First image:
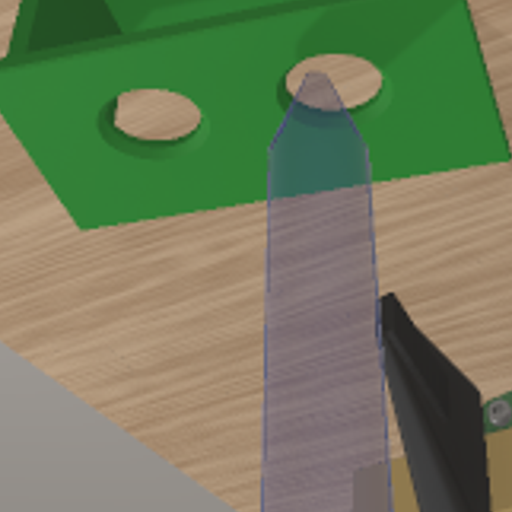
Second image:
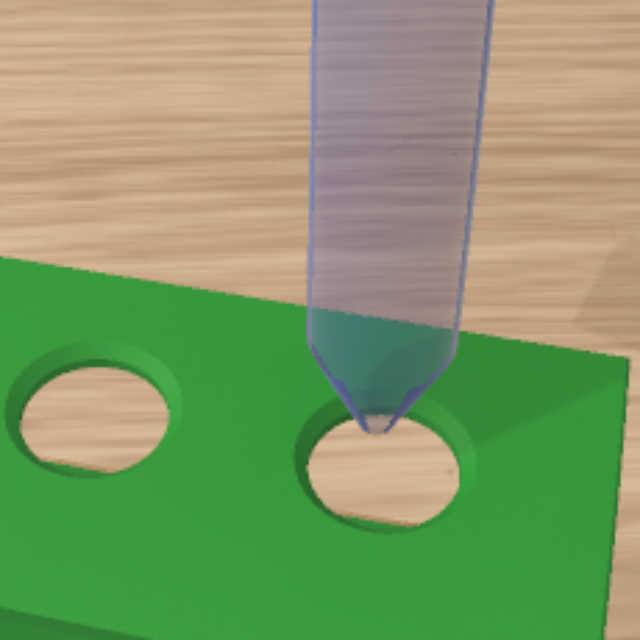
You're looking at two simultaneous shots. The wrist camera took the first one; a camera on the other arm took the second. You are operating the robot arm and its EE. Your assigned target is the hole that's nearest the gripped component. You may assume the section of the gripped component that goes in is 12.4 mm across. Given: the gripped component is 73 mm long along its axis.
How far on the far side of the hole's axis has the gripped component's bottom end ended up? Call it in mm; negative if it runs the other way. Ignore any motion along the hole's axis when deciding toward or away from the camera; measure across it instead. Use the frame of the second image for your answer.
3.8
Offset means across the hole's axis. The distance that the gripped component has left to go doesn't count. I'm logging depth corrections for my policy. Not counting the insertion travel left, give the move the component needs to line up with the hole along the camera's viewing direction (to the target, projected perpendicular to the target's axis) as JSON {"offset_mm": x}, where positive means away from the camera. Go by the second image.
{"offset_mm": -3.8}
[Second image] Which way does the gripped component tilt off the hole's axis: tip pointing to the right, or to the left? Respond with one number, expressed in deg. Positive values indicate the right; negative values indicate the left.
1
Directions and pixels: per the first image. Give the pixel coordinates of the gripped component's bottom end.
(316, 78)
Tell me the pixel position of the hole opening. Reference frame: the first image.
(334, 93)
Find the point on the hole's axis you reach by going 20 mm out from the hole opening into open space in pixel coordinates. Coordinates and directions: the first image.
(343, 237)
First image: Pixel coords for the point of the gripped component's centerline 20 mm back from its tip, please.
(320, 223)
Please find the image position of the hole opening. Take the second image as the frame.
(385, 458)
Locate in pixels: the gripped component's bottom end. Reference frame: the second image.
(376, 421)
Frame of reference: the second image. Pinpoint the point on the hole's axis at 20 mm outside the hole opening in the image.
(402, 297)
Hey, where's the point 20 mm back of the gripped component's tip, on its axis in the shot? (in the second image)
(387, 257)
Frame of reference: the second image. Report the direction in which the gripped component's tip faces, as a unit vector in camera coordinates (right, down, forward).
[0.05, 0.71, 0.71]
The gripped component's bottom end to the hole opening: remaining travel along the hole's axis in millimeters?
0.2 mm
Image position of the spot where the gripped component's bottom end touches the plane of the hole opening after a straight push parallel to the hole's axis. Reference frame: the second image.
(375, 422)
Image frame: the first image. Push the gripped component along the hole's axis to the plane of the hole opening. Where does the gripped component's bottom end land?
(316, 77)
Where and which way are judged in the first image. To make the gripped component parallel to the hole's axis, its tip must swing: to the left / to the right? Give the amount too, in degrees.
Left, 1°
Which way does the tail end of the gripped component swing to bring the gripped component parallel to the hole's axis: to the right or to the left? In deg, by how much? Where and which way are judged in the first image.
Right, 1°
